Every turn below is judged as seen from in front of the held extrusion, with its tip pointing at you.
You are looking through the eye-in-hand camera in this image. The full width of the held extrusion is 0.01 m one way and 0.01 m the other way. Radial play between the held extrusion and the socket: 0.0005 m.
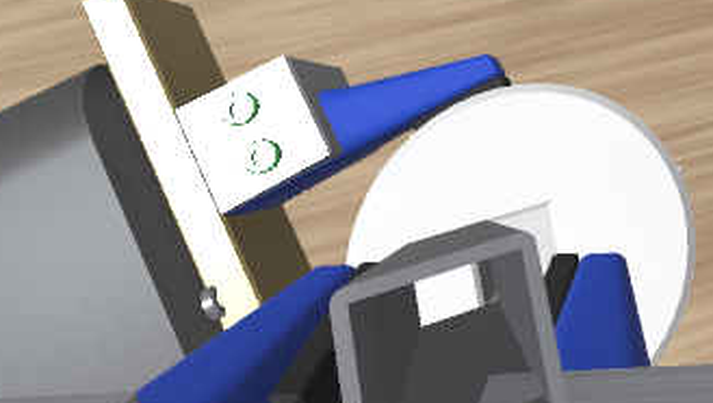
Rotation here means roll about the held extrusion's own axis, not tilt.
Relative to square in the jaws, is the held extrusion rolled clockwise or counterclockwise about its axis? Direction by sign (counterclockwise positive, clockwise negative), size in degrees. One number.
-15
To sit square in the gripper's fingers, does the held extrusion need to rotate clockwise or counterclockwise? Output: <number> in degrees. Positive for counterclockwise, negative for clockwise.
15
